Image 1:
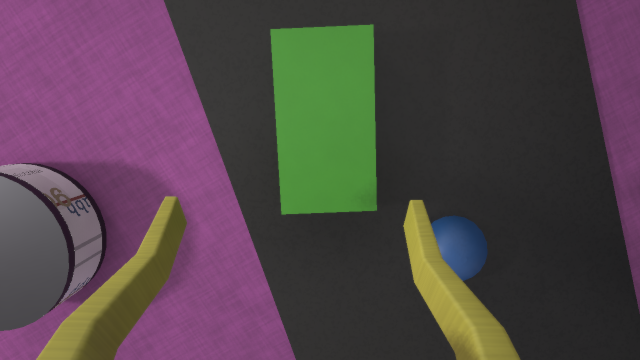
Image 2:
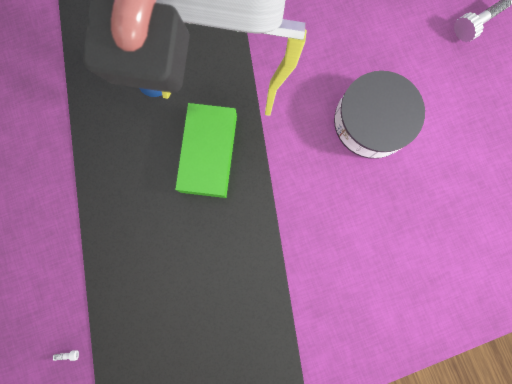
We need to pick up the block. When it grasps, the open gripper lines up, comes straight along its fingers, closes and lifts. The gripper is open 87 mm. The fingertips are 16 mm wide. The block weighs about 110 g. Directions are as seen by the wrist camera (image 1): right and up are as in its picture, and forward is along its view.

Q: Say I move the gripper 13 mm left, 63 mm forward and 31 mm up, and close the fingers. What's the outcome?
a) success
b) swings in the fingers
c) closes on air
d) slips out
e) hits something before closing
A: e

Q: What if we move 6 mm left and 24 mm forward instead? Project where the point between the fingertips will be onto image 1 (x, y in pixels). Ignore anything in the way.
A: (285, 207)

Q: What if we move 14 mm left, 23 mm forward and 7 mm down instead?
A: (267, 224)
